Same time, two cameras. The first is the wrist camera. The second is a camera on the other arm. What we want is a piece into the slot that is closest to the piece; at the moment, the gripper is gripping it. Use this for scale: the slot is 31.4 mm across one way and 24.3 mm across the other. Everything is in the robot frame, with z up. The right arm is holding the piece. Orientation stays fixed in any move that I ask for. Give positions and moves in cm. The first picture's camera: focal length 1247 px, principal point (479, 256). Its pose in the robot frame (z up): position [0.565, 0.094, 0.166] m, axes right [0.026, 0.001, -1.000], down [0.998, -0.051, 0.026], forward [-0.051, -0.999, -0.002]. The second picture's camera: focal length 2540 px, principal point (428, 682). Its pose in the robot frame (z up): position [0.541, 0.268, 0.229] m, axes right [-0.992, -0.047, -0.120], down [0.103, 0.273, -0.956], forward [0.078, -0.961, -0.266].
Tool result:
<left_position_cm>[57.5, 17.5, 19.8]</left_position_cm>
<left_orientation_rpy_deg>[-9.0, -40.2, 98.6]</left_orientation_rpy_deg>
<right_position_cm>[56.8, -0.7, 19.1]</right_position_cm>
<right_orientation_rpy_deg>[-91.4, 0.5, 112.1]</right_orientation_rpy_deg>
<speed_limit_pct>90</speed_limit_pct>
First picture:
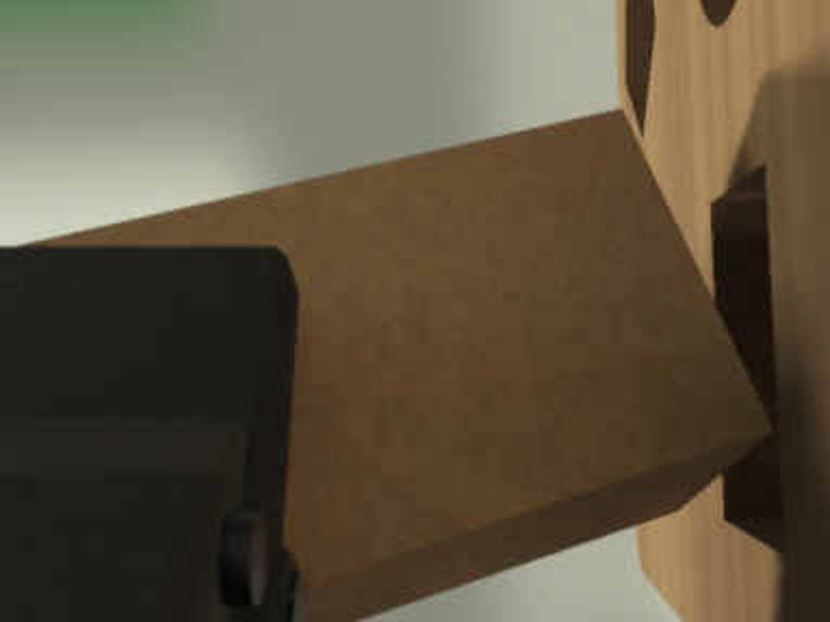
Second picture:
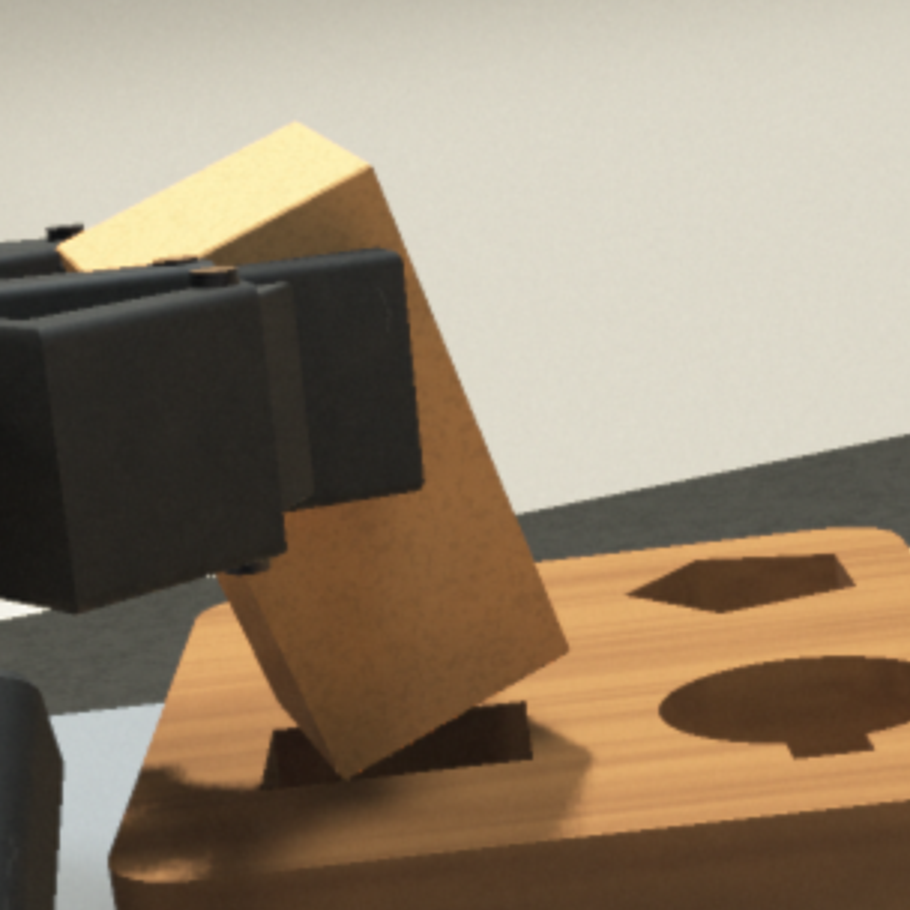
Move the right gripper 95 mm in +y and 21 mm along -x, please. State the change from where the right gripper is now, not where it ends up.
[-2.1, 9.5, 0.0]
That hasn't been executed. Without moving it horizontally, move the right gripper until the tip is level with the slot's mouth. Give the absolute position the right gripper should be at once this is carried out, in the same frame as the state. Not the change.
[56.8, -0.7, 18.3]
